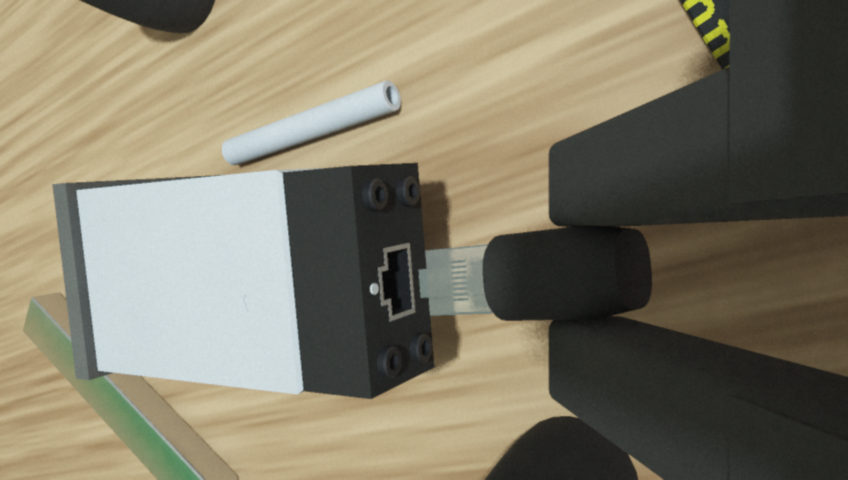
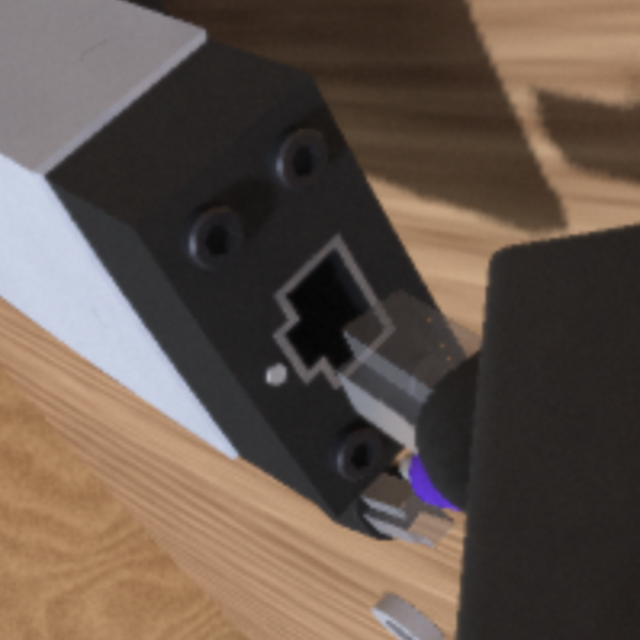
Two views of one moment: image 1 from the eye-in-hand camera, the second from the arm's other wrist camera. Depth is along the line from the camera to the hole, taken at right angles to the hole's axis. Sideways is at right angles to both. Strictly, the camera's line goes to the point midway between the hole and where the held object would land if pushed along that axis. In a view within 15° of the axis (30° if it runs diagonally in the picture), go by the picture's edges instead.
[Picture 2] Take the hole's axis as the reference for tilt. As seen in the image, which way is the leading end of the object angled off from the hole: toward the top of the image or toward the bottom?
top

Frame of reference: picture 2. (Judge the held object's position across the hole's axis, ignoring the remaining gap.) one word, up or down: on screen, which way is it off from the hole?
down

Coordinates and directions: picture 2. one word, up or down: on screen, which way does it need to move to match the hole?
up

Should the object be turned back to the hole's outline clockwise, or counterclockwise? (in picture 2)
counterclockwise

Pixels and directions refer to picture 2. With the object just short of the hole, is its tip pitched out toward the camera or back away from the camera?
Back away from the camera

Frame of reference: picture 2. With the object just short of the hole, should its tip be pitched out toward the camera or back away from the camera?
Out toward the camera

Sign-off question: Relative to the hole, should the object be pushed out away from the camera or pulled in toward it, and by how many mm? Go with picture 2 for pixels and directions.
Out away from the camera, 0.8 mm

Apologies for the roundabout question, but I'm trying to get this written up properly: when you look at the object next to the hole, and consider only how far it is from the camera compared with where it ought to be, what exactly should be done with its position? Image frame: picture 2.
Move it farther from the camera

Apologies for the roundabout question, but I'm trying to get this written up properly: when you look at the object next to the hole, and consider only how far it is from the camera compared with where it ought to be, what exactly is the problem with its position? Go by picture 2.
It's too close to the camera
